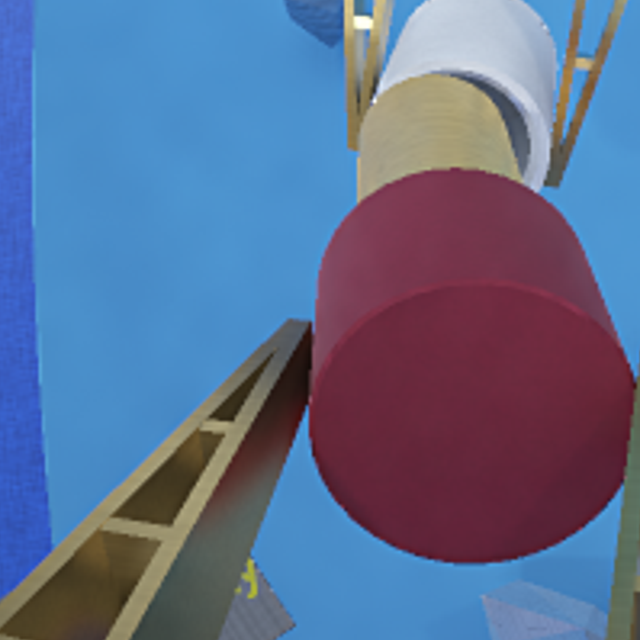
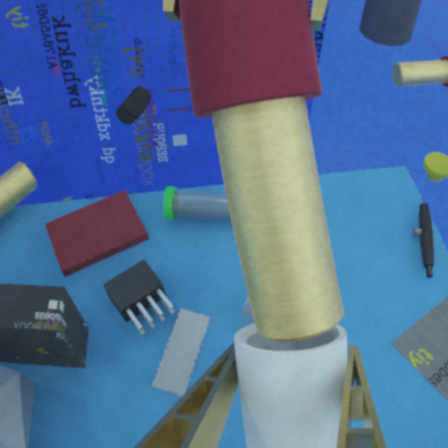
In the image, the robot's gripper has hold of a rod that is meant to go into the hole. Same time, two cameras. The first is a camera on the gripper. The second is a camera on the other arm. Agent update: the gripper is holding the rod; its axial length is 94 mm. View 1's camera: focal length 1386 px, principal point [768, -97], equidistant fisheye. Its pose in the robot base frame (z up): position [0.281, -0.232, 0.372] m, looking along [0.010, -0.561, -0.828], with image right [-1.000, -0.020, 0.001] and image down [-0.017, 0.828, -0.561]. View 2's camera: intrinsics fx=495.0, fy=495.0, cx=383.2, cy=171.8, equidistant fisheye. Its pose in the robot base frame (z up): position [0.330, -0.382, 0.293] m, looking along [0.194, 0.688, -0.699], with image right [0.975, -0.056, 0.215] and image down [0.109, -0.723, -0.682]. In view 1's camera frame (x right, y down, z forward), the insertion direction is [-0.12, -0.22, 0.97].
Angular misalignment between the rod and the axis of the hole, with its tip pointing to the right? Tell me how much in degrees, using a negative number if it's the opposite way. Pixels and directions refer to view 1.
-7
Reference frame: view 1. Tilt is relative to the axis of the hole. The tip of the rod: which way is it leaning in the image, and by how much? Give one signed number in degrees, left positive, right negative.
7°
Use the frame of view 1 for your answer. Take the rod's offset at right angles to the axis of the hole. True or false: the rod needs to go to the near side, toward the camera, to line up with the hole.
False
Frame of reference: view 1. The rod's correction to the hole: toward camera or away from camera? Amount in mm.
Away from camera, 1.1 mm.
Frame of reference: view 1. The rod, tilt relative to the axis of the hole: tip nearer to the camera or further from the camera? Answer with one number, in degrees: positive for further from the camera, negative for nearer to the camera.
7
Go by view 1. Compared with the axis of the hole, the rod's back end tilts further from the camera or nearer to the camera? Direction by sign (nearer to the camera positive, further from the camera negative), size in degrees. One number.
7
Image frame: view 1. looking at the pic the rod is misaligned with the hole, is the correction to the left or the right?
to the right
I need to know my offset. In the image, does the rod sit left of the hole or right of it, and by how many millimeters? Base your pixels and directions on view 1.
Left of it, 3.8 mm
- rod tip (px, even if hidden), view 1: [433, 144]
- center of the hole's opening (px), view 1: [455, 148]
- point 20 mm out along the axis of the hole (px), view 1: [443, 199]
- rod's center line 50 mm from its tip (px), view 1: [449, 263]
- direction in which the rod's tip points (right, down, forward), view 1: [-0.27, -0.15, 0.95]
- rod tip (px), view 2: [301, 324]
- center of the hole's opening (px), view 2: [290, 334]
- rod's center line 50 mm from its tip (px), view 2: [264, 145]
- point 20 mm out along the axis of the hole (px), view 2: [286, 265]
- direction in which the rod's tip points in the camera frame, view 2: [0.16, 0.98, 0.10]
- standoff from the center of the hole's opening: 3.4 mm
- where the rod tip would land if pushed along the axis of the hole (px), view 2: [301, 336]
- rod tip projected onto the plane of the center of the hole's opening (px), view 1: [435, 136]
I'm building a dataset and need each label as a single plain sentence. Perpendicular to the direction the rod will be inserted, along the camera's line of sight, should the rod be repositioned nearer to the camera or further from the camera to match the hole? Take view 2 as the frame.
It should be repositioned further from the camera.
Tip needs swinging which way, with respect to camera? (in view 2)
Toward the camera.
